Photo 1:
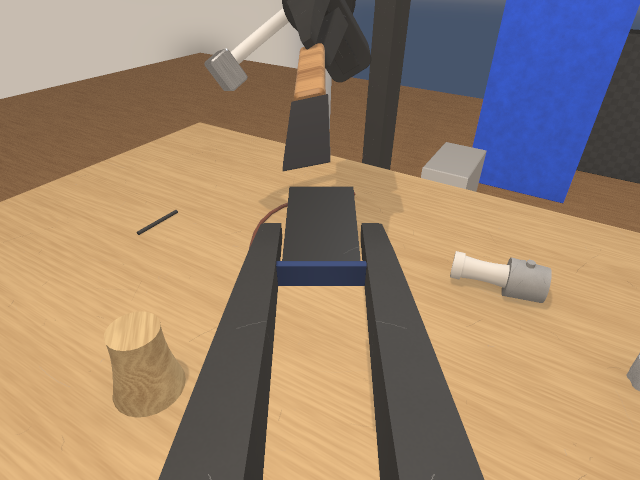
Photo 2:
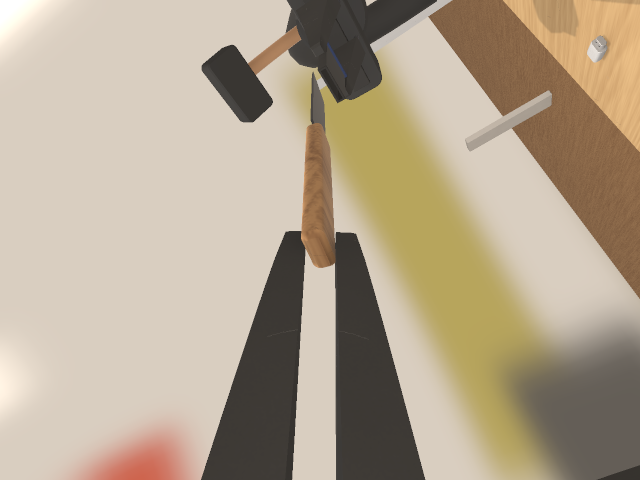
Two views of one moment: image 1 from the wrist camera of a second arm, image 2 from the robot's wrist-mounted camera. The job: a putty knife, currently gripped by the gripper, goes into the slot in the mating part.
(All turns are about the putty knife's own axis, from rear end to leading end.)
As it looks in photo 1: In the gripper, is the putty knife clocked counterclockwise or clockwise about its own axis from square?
Clockwise

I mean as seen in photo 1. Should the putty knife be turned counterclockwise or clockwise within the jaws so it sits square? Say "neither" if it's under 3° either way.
Counterclockwise

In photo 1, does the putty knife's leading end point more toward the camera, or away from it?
Toward

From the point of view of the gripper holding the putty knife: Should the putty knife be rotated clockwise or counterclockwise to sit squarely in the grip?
Clockwise
